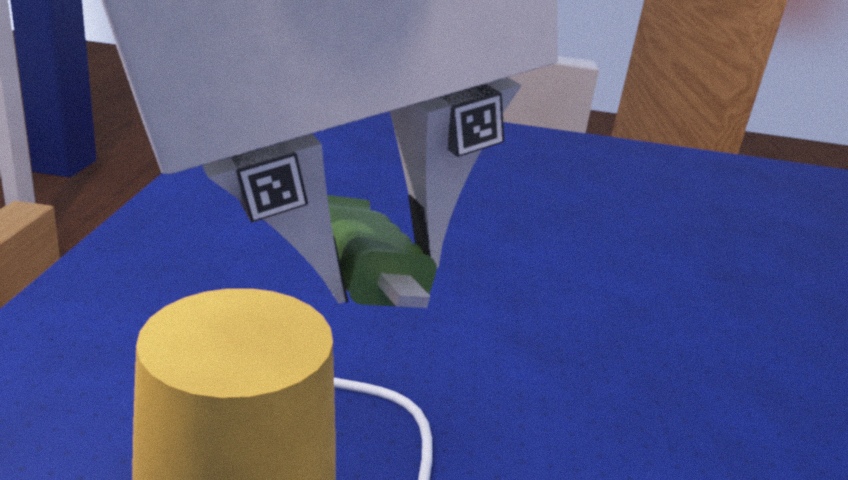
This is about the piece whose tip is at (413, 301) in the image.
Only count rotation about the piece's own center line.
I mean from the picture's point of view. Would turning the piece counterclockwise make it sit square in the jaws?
Yes
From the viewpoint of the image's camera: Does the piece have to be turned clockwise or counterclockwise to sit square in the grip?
Counterclockwise
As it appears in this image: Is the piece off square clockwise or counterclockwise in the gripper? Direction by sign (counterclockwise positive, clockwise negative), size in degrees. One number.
-26
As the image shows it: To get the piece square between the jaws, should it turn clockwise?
No
